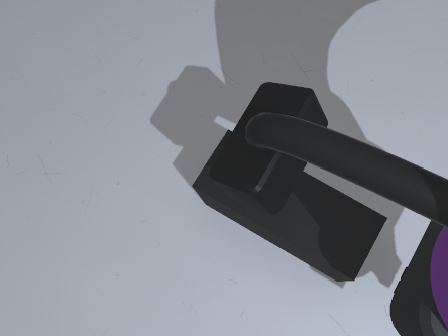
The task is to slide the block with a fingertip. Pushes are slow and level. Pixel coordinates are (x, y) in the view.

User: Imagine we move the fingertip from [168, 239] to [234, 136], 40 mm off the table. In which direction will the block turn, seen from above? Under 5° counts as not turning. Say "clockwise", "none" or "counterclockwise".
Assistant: clockwise

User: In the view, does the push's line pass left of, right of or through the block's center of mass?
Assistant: Left of it

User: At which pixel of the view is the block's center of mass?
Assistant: [286, 210]

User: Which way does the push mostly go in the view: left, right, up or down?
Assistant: up
